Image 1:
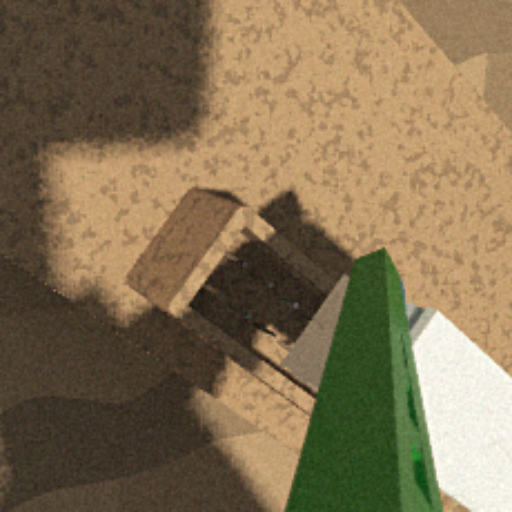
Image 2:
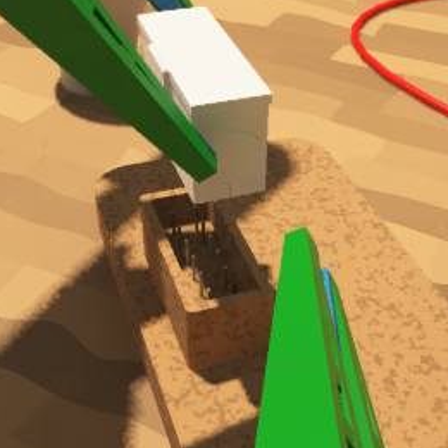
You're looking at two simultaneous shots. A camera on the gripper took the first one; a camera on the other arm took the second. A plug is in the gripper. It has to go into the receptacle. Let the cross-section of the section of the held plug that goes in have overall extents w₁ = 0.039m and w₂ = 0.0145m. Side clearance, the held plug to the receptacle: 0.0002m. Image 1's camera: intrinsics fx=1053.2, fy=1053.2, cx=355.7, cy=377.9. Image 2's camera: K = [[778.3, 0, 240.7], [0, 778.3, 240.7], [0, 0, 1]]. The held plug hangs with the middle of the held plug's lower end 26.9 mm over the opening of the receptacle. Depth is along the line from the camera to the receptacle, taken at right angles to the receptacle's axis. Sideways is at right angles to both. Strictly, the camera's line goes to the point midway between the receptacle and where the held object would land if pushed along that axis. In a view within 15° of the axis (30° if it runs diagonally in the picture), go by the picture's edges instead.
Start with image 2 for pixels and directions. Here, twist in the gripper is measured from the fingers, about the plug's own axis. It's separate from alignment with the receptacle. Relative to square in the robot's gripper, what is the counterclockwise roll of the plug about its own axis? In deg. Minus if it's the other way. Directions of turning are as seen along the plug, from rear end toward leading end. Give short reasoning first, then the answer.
Across its leading end, its midline runs from (167, 152) to (233, 141)
Square in the fingers, that would run from (166, 147) to (234, 146)
So it's rolled about 17° counterclockwise
=> 17

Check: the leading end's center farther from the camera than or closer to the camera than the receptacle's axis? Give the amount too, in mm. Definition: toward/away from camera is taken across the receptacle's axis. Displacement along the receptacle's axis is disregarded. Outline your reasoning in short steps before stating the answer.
Image 2: leading end at (200, 146), receptacle at (201, 241)
Image 1: leading end at (400, 390), receptacle at (302, 332)
Let g be the gap along the axis, d the offset away from image 2's camera, and s the offset to the right in image 2
s ≈ 0.1 mm
In image 2 it looks 19.9 mm out along the axis: 0.77 g + 0.63 d = 19.9
In image 1 it looks 16.2 mm out along the axis: 0.56 g - 0.76 d + 0.34 s = 16.2
Solving: g = 27.0 mm, d = -1.4 mm
=> 1.4 mm closer
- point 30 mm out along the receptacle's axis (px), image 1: (407, 389)
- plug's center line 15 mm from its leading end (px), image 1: (464, 425)
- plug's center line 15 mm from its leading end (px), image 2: (199, 82)
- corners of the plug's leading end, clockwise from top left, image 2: (145, 108), (206, 98), (265, 191), (193, 205)
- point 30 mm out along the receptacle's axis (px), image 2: (199, 130)
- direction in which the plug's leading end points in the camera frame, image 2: [-0.02, 0.78, 0.63]
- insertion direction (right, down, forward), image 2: [-0.02, 0.77, 0.63]
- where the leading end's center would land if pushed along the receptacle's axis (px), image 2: (202, 245)
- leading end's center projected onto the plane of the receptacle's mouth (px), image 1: (307, 339)

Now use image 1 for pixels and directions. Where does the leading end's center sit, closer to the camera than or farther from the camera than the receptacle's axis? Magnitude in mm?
1.5 mm farther

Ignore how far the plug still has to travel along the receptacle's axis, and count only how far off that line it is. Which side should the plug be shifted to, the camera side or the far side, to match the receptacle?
The camera side, 1.5 mm.
